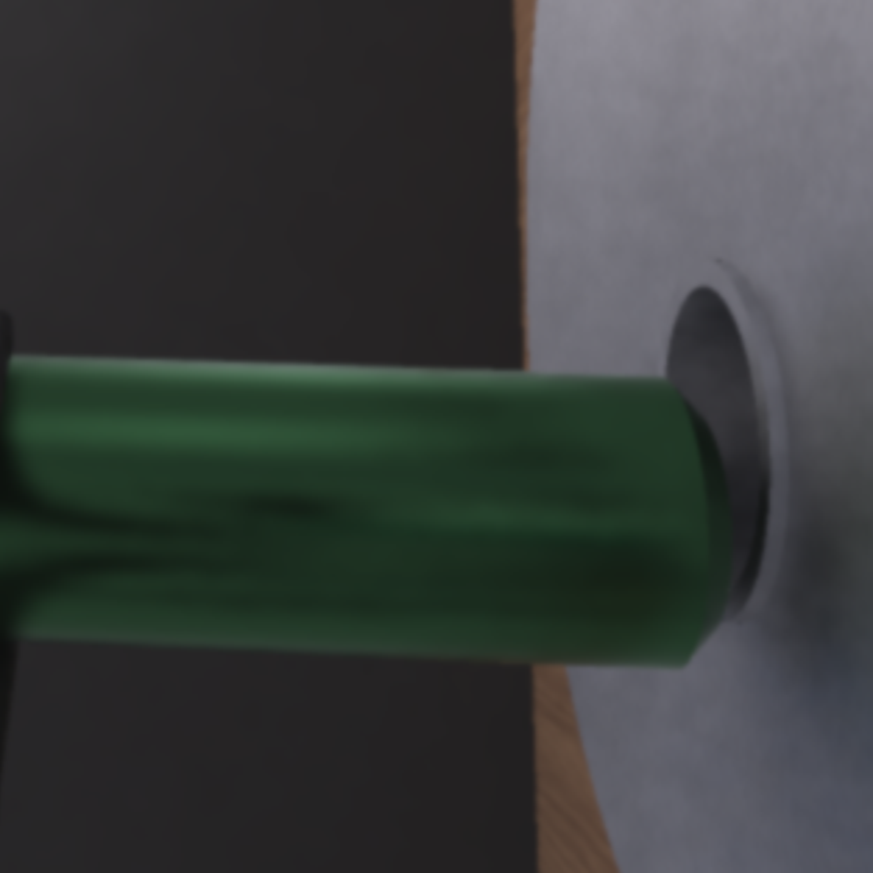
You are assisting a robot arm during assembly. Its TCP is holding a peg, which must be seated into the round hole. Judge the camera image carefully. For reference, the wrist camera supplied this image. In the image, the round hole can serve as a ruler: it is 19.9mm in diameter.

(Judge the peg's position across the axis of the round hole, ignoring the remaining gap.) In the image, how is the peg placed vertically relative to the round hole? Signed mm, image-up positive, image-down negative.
-5 mm
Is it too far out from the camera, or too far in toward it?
Too far in toward the camera, 4 mm.
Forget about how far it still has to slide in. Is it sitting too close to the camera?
Yes
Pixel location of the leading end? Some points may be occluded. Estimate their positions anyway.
(695, 520)
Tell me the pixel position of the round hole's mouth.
(706, 435)
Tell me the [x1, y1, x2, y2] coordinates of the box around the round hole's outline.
[663, 286, 760, 592]
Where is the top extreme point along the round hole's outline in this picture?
(698, 286)
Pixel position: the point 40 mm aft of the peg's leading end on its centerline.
(69, 496)
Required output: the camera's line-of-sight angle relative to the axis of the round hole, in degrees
73°
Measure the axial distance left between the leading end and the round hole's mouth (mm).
2 mm
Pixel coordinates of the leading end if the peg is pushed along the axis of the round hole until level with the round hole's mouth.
(730, 521)
